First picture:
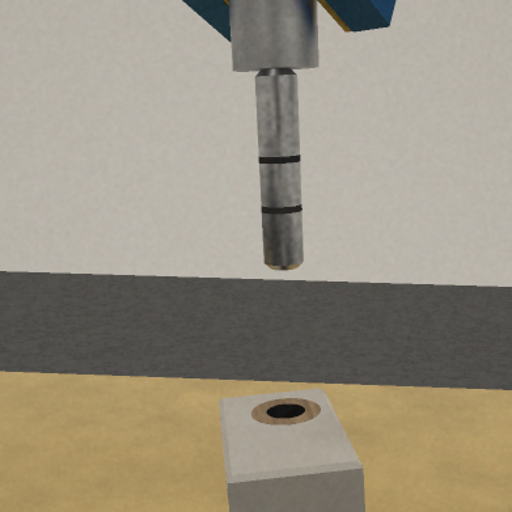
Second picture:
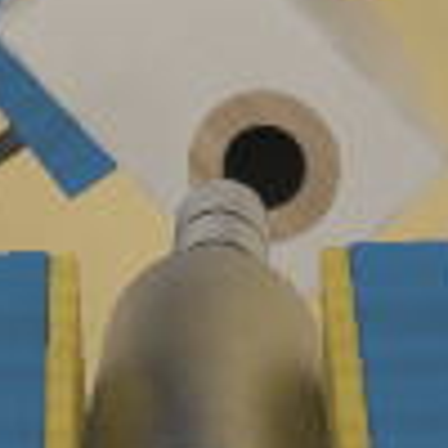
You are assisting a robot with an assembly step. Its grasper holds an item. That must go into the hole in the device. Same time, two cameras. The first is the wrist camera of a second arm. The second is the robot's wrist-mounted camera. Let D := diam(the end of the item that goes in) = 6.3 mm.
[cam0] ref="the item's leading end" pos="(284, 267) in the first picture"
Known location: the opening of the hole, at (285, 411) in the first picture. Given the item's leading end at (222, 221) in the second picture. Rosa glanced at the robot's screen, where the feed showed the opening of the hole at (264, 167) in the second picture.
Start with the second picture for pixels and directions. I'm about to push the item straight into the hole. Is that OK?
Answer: No. Swing the item's back end 2.2° right, pivoting on its tip. Shift the item 4 mm right and 3 mm down in the image. Then guide it straight in.
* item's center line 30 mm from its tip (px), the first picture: (275, 69)
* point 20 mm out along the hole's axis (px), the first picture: (277, 299)
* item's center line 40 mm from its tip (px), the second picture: (208, 418)
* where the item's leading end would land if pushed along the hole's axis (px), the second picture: (215, 132)
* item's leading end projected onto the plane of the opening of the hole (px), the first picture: (294, 420)
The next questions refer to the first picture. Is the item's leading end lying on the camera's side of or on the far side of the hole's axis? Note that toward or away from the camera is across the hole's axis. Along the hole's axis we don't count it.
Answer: camera's side
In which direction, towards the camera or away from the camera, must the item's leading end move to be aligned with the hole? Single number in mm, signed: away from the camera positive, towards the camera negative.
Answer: 5
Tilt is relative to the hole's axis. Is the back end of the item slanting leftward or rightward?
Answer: It slants rightward.
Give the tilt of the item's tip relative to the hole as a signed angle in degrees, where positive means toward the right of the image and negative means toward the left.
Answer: -1.5°
